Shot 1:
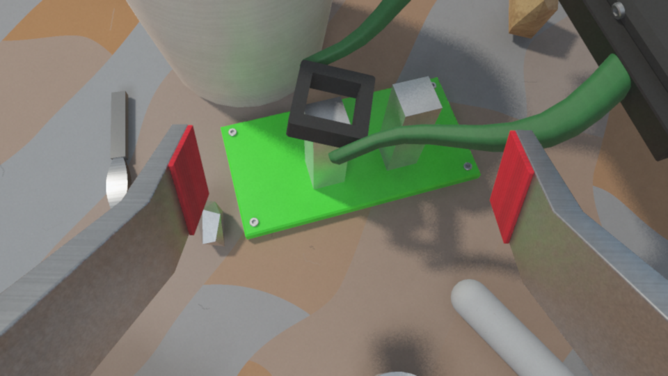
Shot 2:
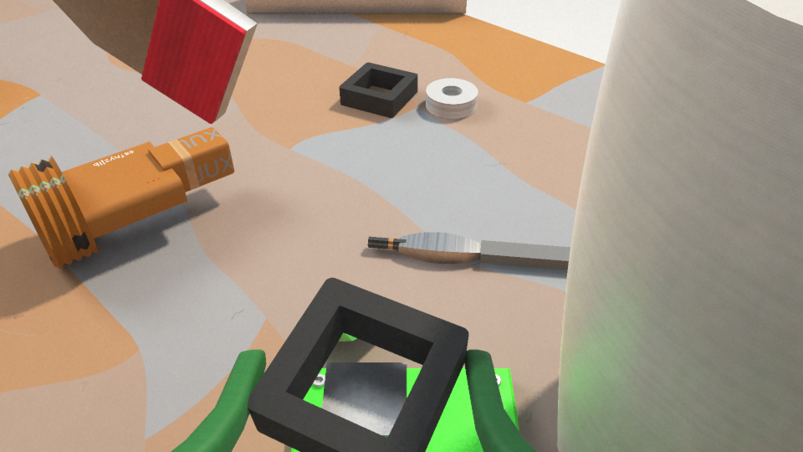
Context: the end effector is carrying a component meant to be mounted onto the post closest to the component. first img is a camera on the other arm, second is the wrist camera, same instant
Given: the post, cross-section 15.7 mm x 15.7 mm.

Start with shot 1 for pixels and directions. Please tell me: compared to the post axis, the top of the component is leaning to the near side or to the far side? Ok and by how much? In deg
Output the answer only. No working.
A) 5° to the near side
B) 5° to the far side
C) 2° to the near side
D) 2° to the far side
D
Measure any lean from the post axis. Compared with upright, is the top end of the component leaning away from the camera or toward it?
away
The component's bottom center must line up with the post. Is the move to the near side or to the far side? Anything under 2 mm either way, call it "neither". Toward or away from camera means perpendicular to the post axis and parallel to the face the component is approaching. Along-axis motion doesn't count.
neither
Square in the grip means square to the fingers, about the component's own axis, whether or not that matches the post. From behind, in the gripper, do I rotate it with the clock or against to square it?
against
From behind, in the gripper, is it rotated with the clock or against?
with
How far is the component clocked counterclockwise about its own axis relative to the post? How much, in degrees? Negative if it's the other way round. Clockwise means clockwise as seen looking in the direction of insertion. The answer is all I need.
-25
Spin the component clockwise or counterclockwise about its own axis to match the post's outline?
counterclockwise
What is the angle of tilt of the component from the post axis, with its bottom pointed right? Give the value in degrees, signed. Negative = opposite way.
-8
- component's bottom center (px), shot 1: [329, 112]
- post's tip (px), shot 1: [327, 117]
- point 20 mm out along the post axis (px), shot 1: [328, 87]
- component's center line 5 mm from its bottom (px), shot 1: [331, 105]
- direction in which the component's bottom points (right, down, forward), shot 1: [-0.17, 0.40, 0.90]
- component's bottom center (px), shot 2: [364, 392]
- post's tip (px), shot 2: [365, 397]
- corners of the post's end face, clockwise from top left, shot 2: [326, 362], [406, 362], [407, 435], [318, 435]
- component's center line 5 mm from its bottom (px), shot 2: [363, 379]
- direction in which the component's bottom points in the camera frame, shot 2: [0.01, 0.65, 0.76]
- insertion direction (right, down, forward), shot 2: [0.00, 0.75, 0.66]
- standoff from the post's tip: 3 mm
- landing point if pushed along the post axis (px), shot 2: [365, 400]
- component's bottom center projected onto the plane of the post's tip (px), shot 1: [329, 116]
